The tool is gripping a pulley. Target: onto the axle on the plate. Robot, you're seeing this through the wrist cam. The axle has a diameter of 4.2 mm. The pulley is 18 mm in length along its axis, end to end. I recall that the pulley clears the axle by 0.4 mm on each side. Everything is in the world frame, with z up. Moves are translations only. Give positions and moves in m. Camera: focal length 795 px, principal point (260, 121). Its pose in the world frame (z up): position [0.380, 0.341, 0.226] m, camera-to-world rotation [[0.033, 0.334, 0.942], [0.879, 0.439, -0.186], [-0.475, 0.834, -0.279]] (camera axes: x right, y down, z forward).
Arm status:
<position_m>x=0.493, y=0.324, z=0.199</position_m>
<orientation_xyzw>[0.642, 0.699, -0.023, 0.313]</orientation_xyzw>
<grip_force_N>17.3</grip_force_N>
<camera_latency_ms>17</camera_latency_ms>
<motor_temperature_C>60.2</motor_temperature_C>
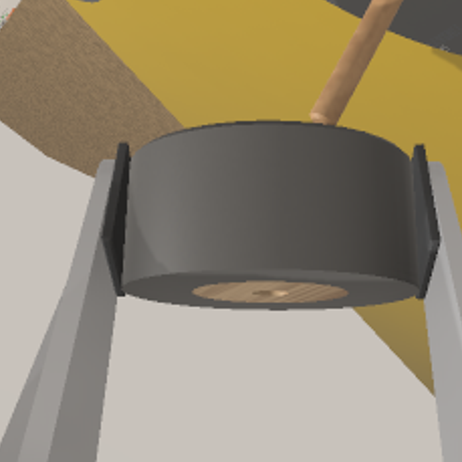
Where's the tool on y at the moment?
0.324 m

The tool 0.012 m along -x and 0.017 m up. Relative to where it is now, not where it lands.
x=-0.012, y=0.000, z=0.017

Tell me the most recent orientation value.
[0.642, 0.699, -0.023, 0.313]
